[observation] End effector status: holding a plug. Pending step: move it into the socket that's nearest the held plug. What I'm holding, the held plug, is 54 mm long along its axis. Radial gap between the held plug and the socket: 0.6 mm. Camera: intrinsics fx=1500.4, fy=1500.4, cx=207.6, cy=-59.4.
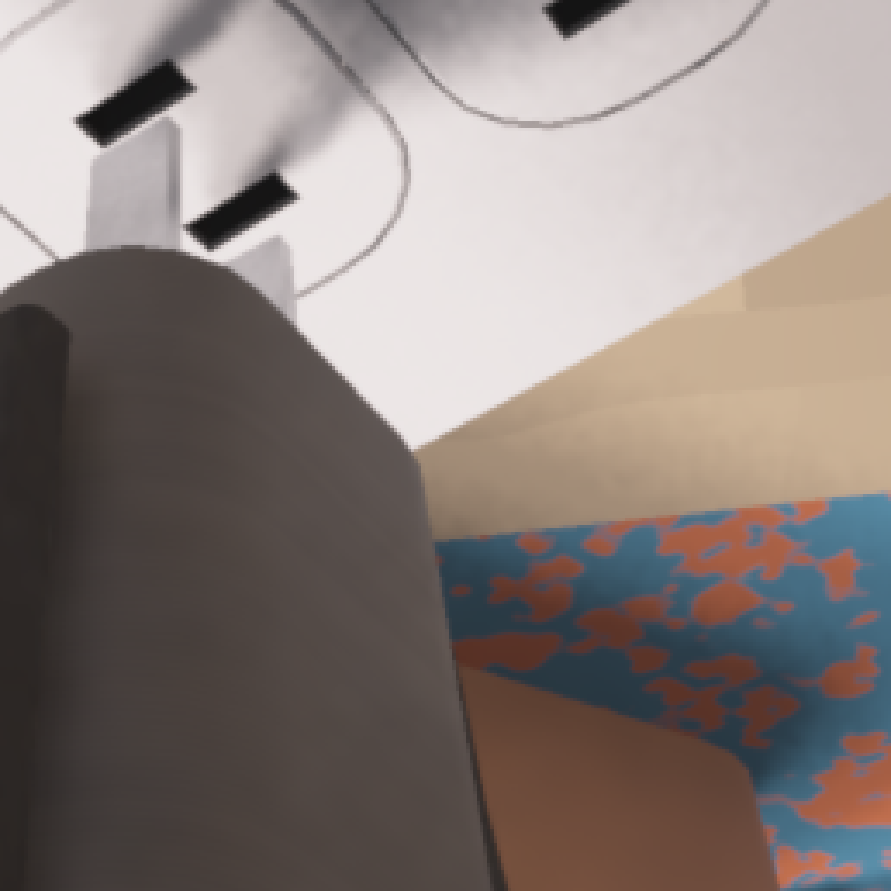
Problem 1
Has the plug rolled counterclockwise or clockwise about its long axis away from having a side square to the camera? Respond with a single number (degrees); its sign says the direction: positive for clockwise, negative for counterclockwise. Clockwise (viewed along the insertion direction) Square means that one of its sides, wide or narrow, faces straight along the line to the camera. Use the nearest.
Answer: -36
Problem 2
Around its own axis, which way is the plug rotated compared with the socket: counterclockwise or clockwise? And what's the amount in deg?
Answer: 0°
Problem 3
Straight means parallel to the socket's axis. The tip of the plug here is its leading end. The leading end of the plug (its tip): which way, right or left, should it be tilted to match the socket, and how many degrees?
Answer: Left, 4°
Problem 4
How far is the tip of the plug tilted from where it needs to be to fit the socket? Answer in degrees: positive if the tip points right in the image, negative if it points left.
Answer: +4°
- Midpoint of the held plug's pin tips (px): (193,200)
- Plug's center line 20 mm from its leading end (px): (195,437)
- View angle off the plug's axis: 41°
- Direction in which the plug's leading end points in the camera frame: [-0.02, -0.52, 0.86]
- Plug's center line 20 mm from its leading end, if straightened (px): (222,438)
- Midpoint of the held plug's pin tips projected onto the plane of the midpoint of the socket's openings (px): (188,160)
